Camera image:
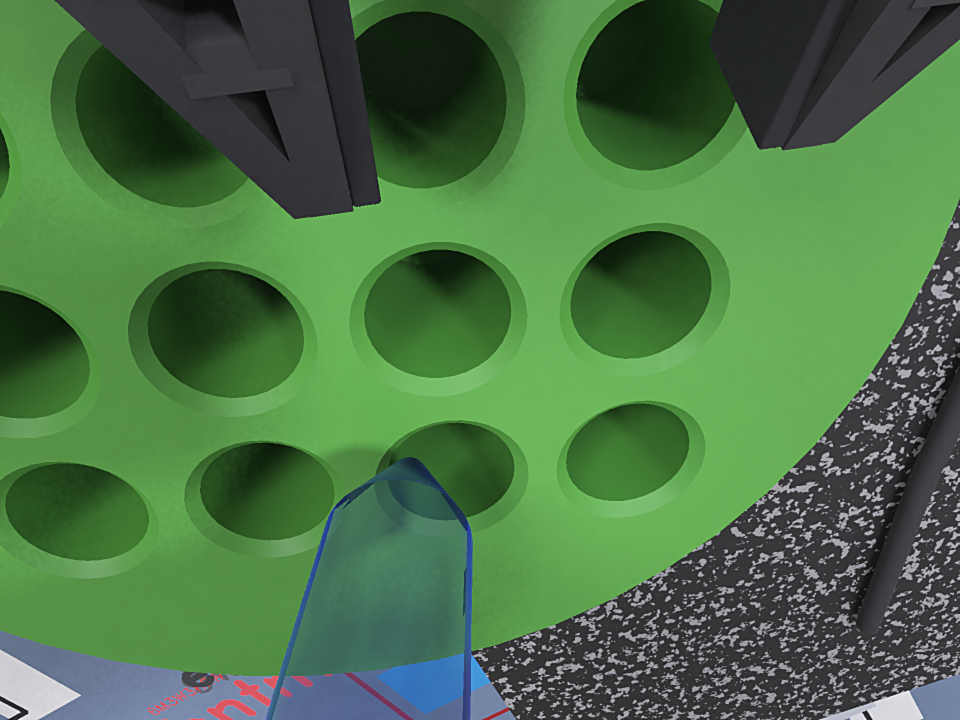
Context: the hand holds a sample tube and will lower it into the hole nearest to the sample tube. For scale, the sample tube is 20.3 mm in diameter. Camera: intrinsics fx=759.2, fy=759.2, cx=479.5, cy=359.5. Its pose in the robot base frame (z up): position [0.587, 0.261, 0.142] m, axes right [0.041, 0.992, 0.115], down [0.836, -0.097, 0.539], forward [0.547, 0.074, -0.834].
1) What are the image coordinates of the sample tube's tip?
(409, 470)

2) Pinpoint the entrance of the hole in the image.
(452, 481)

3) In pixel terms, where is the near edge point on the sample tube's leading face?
(408, 456)

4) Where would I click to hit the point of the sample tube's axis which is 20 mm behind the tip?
(397, 551)

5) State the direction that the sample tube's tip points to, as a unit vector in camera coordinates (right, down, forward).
[0.00, -0.40, 0.91]

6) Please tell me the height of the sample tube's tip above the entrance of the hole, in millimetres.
0.6 mm

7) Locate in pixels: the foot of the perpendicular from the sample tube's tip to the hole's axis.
(452, 484)

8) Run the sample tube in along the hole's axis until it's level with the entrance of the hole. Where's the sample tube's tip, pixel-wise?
(409, 468)

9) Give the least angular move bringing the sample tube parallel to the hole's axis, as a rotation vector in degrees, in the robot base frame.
[-6, 9, 0]

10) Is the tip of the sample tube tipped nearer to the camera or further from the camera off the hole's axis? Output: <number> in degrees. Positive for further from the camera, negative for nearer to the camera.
9

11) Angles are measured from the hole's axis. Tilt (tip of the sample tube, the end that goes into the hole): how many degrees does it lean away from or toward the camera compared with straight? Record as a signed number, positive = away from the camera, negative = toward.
9°

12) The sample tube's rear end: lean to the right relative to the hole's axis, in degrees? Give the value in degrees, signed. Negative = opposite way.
-6

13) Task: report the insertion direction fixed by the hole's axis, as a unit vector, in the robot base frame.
[0.00, 0.00, -1.00]

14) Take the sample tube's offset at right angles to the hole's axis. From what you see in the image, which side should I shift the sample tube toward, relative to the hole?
The right

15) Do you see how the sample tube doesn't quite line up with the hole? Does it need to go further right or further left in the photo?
It needs to go further right.

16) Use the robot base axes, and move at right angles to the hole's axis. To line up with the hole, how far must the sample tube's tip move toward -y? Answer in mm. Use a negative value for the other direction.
-6.6

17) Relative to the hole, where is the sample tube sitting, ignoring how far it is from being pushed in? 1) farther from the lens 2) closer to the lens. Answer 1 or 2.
2

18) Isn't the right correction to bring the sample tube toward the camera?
No

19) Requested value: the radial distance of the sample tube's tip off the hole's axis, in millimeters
7.6 mm
